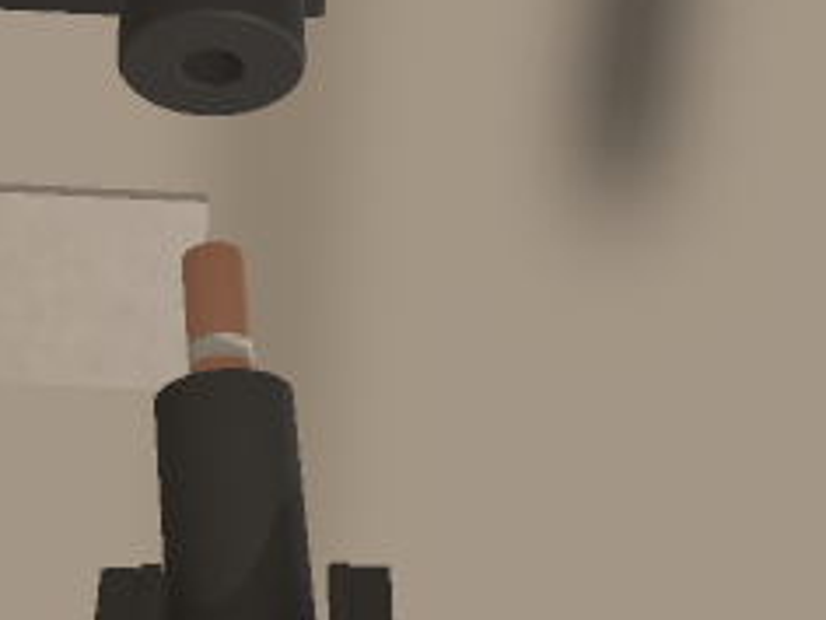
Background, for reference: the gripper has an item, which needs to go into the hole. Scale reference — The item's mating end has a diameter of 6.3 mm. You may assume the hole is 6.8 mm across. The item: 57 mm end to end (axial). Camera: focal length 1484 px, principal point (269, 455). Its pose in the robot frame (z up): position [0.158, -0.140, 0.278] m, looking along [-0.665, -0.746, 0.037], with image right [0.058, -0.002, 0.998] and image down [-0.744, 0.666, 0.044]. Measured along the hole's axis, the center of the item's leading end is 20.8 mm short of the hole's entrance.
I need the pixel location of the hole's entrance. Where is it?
(211, 68)

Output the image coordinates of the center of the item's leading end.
(212, 257)

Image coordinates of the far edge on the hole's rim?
(211, 86)

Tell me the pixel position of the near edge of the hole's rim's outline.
(211, 50)

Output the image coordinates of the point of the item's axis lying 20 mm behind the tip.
(227, 439)

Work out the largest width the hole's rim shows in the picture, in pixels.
65

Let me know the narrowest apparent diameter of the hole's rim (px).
36

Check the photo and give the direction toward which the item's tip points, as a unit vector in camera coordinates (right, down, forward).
[-0.08, -0.92, 0.39]

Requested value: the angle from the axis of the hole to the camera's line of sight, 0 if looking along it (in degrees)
57

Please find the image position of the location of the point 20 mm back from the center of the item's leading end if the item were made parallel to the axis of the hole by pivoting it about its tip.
(212, 446)

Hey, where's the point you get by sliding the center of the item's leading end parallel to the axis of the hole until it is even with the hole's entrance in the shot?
(212, 77)

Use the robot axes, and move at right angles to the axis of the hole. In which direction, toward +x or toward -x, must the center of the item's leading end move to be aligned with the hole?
+x

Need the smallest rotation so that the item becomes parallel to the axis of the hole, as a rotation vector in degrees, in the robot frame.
[-3, -2, 5]

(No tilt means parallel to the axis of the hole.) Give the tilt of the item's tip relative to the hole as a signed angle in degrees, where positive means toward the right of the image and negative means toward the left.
-4°

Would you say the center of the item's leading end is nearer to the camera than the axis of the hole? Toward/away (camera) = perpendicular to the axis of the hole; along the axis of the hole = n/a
No

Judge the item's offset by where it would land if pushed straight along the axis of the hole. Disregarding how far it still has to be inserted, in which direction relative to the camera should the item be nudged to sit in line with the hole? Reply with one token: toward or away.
toward

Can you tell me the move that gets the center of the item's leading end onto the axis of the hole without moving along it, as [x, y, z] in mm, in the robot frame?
[1.4, 0.8, -0.1]

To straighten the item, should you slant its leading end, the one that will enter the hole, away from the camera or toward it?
toward

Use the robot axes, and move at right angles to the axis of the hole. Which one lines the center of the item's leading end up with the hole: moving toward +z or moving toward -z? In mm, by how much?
0.1 mm -z

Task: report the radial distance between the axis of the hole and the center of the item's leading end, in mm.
1.6
